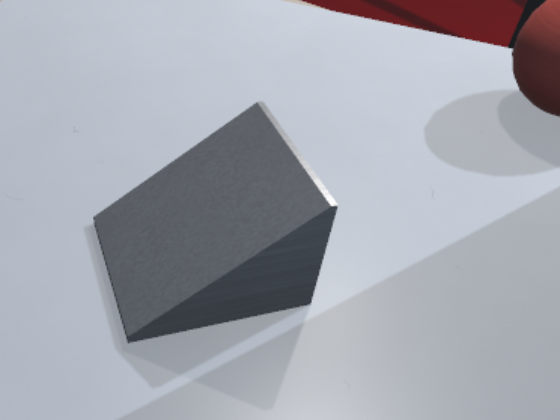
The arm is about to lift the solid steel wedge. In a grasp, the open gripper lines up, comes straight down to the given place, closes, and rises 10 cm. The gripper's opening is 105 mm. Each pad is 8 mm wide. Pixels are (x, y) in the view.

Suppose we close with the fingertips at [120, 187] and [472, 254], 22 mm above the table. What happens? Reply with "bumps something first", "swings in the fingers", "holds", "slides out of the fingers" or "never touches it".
slides out of the fingers
